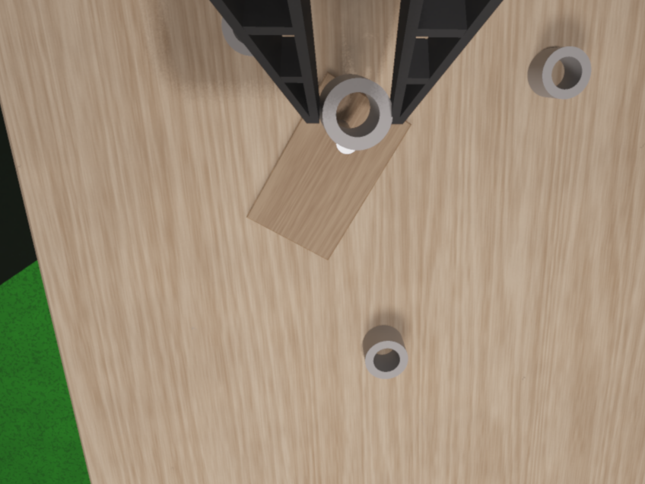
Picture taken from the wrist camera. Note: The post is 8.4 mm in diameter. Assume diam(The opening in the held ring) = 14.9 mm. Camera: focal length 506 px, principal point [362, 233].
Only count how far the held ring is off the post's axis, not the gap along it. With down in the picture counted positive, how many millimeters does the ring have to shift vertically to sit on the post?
14 mm
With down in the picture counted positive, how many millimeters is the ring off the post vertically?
-14 mm
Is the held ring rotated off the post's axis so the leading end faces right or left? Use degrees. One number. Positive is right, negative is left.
-5
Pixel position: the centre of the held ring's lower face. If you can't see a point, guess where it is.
[349, 107]
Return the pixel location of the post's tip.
[347, 143]
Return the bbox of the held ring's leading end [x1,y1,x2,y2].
[317, 74, 381, 139]
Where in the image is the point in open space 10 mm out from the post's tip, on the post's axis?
[348, 146]
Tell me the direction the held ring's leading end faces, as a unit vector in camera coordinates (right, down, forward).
[-0.17, -0.36, 0.92]
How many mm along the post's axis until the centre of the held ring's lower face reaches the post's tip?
Can't tell exactly from nearly end-on: roughly 0 to 20 mm. A side view would settle it.
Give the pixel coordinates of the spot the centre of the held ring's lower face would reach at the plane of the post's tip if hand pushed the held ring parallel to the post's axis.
[348, 105]
